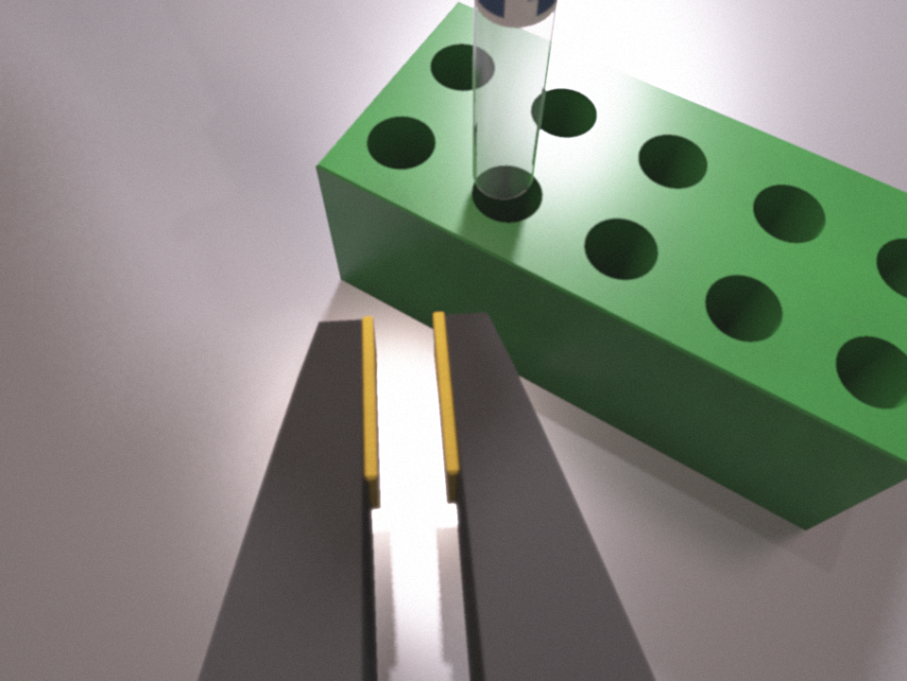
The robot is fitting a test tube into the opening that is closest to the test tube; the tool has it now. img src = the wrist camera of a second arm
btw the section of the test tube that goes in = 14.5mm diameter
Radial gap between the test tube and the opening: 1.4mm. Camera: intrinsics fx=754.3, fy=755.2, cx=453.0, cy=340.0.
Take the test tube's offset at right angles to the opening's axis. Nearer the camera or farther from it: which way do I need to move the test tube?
Nearer the camera.

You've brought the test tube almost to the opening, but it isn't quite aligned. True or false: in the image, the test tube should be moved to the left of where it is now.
False

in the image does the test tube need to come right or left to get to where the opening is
right

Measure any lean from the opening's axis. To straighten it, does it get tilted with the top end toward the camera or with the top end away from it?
Top away

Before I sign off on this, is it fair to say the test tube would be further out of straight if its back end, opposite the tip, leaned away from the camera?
No
